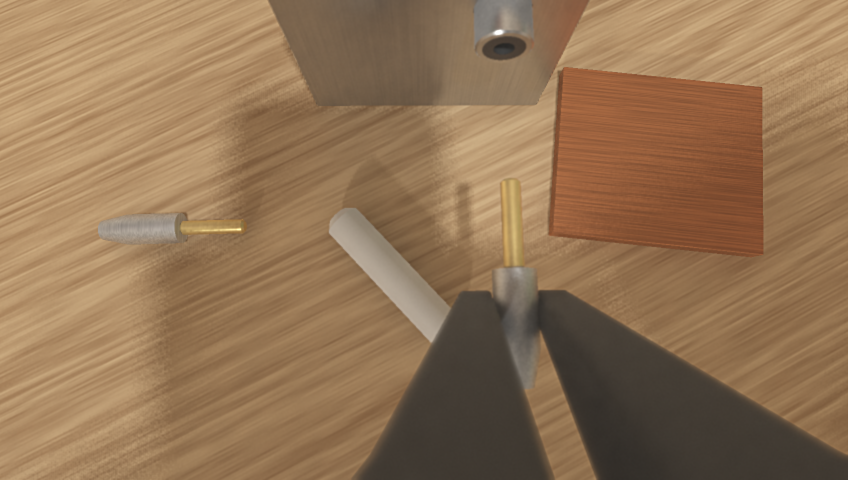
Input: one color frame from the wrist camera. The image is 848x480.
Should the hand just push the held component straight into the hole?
Yes. It's lined up and straight, so guide it straight in.

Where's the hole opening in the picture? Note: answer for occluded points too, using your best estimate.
[504, 48]

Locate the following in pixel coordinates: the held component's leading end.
[510, 179]

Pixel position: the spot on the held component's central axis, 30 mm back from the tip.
[516, 333]

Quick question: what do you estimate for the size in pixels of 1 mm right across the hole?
4.8

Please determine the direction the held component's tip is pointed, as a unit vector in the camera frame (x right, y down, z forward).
[-0.01, -0.99, 0.16]

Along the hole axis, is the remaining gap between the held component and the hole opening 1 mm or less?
No

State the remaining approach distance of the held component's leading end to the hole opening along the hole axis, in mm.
29 mm

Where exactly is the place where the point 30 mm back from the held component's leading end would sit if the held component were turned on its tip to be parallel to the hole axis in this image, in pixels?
[515, 333]

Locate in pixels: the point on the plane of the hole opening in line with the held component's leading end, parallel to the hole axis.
[505, 47]

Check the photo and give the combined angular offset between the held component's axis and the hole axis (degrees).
1°
